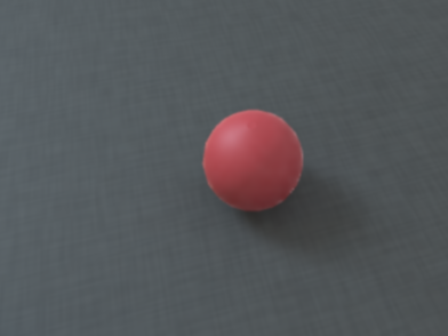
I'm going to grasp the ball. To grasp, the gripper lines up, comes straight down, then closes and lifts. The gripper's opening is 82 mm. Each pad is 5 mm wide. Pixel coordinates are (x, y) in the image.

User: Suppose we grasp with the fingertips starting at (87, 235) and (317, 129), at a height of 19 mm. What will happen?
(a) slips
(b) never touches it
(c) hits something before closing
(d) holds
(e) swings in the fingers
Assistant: d
